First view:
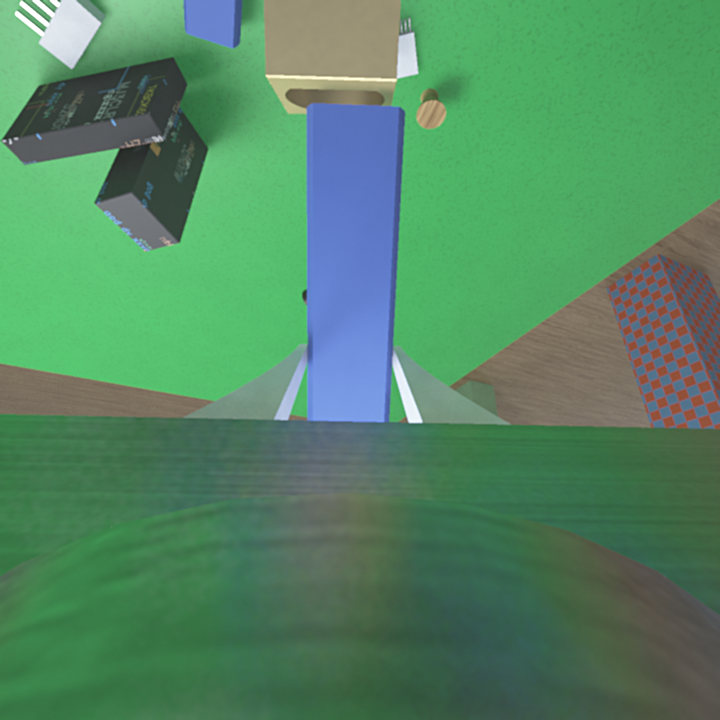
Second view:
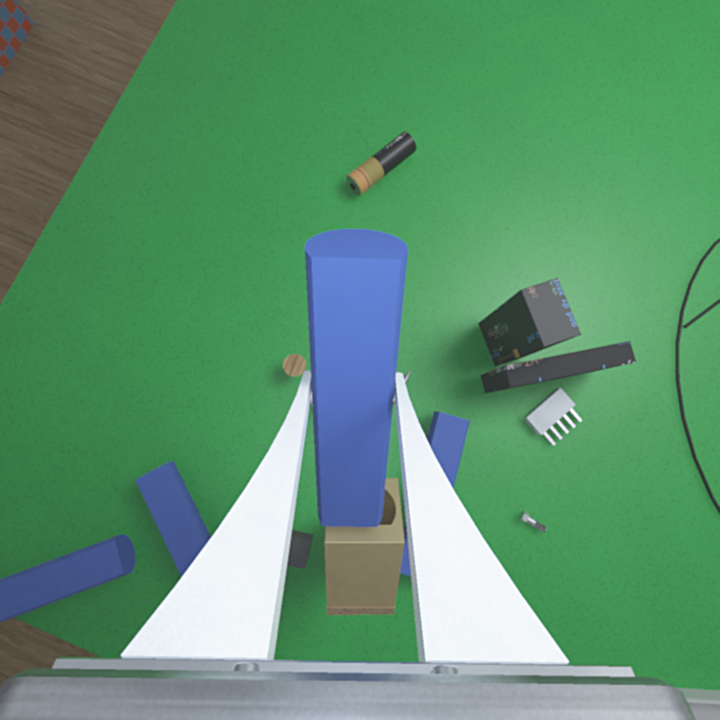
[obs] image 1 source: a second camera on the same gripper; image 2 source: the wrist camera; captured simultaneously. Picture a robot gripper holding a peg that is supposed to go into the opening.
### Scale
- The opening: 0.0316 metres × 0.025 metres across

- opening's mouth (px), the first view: (335, 99)
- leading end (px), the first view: (355, 113)
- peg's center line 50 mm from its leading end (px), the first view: (352, 275)
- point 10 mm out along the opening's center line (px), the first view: (334, 133)
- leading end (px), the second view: (350, 509)
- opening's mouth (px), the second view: (363, 507)
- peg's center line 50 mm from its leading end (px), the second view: (351, 435)
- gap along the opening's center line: 4.9 mm
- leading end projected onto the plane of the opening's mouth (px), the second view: (349, 516)
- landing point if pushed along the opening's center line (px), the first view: (356, 95)
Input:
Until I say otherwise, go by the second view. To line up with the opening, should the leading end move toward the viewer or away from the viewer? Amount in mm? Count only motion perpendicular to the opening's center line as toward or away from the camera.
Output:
away, 4.9 mm
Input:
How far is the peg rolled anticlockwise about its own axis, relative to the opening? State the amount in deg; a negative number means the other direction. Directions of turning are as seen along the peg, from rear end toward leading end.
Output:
-1
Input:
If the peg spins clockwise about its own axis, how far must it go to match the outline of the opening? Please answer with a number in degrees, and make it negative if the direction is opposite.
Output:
-1
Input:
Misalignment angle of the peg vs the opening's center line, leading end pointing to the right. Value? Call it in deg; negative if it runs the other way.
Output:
0
